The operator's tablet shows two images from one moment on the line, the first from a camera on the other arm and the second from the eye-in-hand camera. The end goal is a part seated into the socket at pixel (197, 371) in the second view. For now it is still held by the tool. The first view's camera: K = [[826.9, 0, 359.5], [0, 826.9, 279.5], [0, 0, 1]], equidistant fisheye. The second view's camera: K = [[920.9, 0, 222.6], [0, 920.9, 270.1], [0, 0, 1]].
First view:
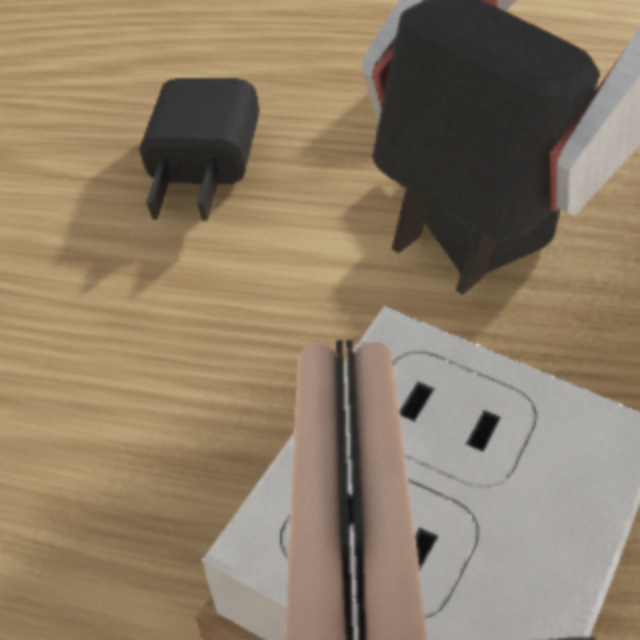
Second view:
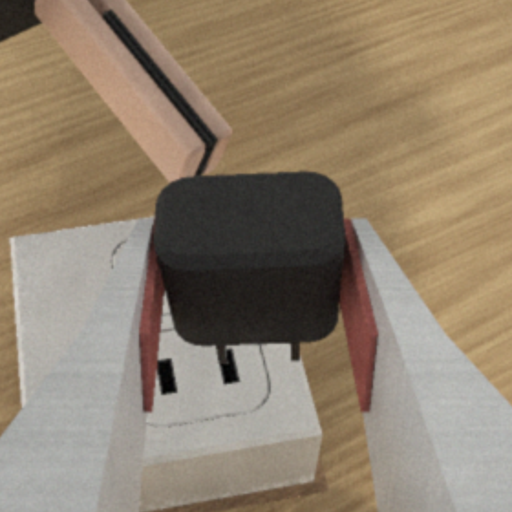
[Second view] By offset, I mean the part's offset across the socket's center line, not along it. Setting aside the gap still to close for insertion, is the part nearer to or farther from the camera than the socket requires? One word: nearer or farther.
nearer

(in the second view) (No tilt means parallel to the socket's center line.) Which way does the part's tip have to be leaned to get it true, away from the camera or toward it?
Toward

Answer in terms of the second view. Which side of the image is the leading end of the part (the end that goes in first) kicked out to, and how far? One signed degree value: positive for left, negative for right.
-4°

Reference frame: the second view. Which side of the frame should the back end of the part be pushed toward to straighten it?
Right

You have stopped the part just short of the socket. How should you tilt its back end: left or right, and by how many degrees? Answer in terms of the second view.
Right, 4°

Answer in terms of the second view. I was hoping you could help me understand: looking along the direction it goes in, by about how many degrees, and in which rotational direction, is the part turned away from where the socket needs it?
11° clockwise

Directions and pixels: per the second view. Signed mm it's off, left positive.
-11.6 mm

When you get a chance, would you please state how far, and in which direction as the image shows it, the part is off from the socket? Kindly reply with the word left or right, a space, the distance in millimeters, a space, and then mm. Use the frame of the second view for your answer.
right 11.6 mm

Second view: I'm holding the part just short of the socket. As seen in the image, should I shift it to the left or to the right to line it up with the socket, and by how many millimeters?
To the left, 11.6 mm
